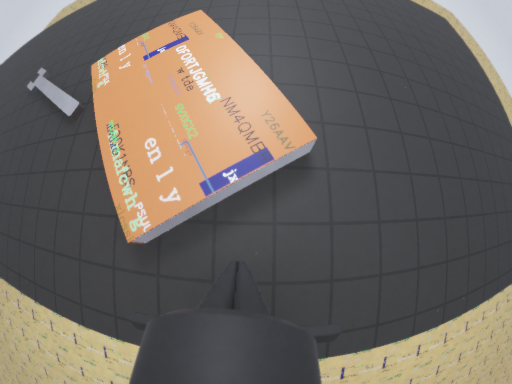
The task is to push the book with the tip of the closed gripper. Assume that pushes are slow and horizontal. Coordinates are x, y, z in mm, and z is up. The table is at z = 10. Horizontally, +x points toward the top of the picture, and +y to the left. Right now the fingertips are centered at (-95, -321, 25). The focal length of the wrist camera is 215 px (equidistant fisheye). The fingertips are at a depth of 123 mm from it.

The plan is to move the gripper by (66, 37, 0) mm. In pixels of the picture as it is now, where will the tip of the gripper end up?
(185, 160)

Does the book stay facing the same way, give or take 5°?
Yes
